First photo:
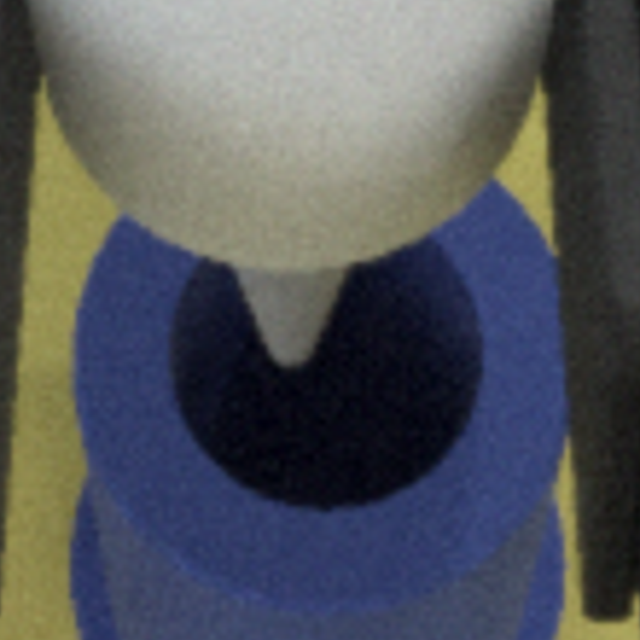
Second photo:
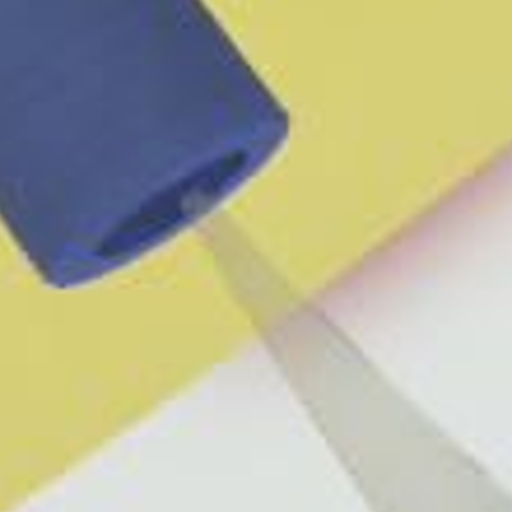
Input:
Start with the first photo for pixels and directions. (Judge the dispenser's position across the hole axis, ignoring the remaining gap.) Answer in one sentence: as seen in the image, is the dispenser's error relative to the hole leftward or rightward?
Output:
Its error is leftward.
